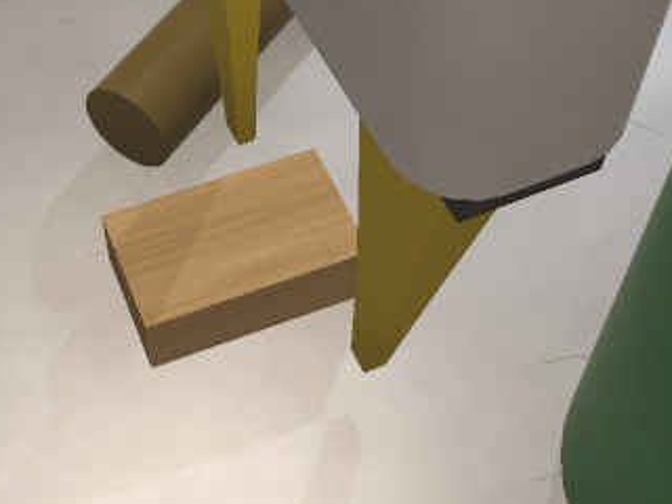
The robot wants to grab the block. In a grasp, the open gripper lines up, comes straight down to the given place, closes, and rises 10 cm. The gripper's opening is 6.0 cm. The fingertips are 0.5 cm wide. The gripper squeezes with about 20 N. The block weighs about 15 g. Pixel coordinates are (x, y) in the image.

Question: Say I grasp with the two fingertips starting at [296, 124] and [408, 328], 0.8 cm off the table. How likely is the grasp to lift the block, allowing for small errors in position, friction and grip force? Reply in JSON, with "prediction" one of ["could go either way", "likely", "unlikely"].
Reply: {"prediction": "could go either way"}
